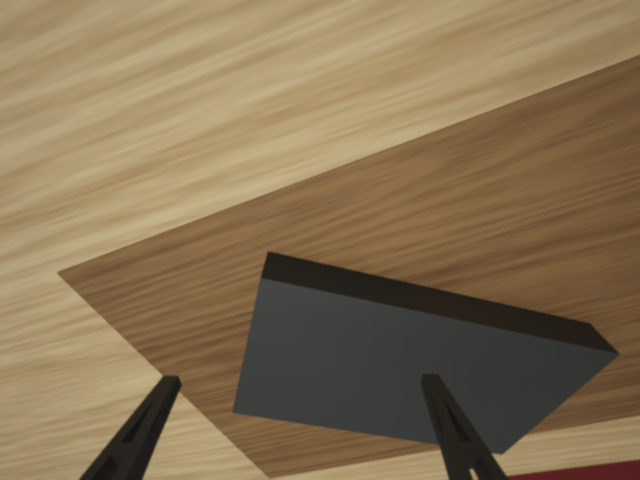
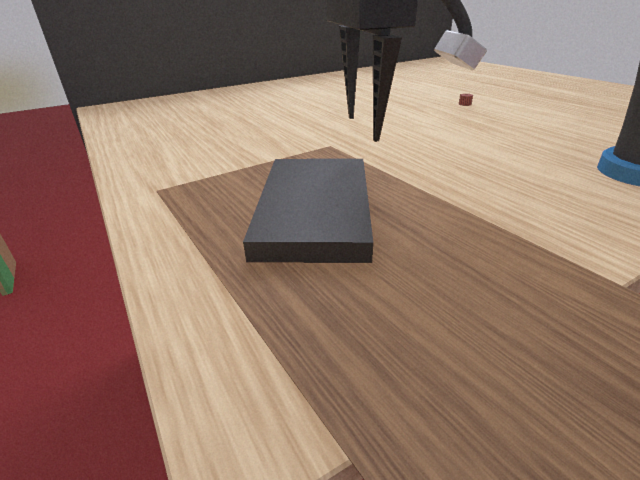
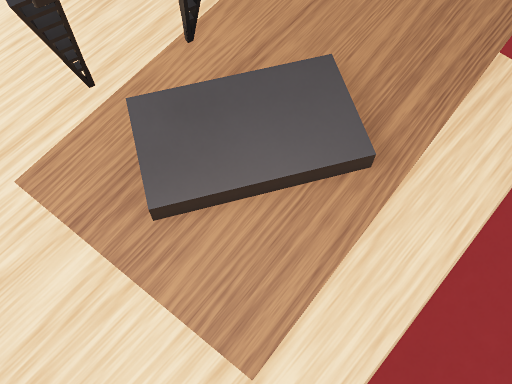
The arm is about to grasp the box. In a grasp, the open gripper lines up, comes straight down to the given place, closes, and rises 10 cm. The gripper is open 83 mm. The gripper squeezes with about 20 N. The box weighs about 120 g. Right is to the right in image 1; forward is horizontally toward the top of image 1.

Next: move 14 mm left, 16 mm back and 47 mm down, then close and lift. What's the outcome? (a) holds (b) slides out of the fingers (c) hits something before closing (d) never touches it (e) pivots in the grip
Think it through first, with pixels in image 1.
Open fingertips: [197, 315] and [363, 313]
Their height above the table: 20 mm
Way in: a finger hits the box at [364, 312].
Answer: c
